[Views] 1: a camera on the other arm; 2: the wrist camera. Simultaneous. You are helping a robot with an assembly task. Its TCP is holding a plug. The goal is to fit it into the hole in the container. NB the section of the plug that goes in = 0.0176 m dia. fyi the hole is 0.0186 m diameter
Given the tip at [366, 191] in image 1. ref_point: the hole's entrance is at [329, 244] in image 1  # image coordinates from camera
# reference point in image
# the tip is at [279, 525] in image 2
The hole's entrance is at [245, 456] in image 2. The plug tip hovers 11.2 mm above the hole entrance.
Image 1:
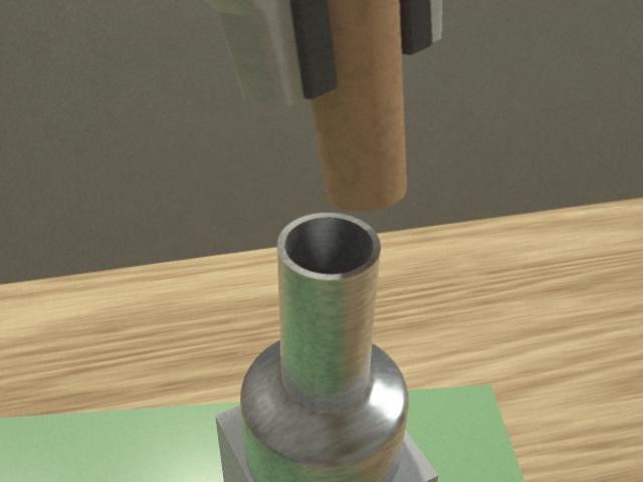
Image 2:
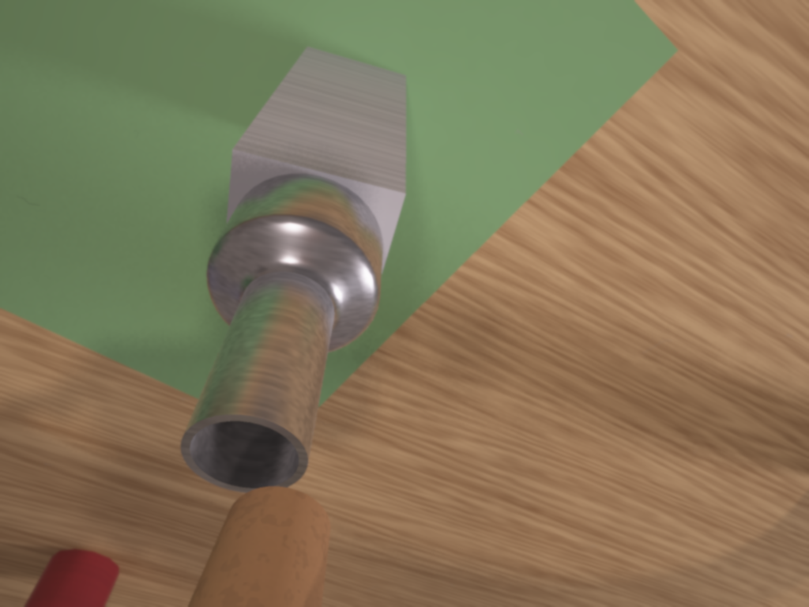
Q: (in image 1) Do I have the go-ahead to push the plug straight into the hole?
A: No. Swing the plug's rear end 9° to the right and 8° toward the viewer, pivoting on its tip. Move the plug 7.2 mm to the left and 3.9 mm toward the viewer. Then push it straight in.
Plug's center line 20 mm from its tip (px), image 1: [356, 98]
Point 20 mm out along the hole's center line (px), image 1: [331, 165]
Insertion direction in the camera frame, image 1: [-0.02, 0.77, 0.64]
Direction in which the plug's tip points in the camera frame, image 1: [0.13, 0.85, 0.51]
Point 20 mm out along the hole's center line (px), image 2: [210, 573]
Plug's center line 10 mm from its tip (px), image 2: [264, 581]
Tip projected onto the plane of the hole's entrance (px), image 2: [291, 465]
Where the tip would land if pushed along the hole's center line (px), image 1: [363, 234]
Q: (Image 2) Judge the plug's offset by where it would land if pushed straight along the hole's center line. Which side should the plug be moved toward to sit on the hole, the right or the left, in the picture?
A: left
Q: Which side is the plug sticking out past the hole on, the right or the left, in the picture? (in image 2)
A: right
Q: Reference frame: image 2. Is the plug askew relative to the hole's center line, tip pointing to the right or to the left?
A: Right
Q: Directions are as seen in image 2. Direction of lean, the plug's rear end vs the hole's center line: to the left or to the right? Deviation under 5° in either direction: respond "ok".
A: ok
